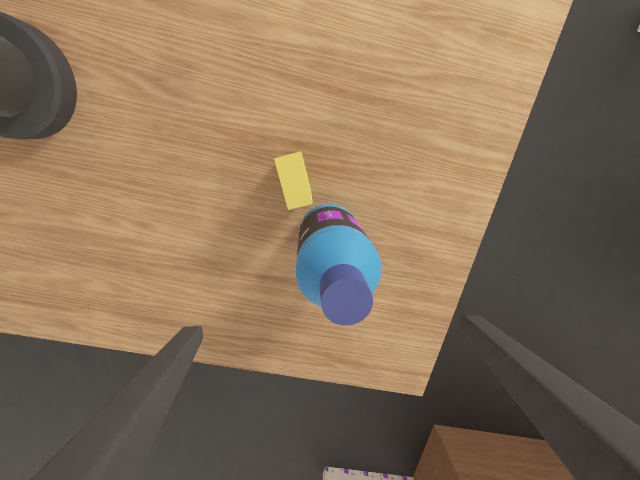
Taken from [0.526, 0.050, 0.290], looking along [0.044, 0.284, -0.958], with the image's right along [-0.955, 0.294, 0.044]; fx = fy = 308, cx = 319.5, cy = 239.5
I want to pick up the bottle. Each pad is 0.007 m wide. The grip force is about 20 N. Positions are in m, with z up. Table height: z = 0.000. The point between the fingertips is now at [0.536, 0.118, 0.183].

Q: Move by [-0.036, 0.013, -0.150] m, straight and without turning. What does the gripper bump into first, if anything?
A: The bottle

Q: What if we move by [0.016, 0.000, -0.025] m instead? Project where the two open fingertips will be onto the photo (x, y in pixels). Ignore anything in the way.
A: [188, 310] and [403, 302]
